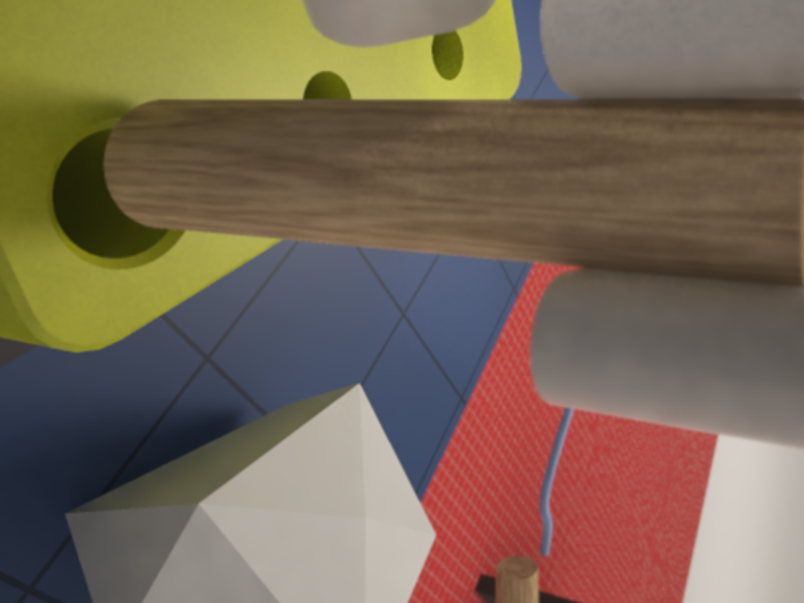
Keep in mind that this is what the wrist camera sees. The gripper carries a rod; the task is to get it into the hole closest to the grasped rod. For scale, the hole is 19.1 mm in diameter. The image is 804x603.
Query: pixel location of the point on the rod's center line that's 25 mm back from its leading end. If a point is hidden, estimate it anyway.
(301, 169)

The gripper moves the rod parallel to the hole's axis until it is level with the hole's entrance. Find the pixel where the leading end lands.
(143, 163)

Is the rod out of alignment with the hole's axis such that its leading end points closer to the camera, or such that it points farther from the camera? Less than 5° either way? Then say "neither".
neither

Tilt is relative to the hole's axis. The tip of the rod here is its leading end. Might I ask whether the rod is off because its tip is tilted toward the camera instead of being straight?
Yes

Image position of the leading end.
(167, 163)

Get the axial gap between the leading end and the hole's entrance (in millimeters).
5

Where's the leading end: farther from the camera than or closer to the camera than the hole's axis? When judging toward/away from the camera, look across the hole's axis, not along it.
farther

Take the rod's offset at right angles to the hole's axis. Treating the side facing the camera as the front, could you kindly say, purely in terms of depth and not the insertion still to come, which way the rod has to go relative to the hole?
Toward the front

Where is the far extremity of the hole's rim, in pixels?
(188, 195)

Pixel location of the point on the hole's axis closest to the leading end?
(152, 195)

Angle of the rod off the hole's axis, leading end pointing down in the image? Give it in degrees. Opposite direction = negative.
0

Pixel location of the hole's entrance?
(128, 193)
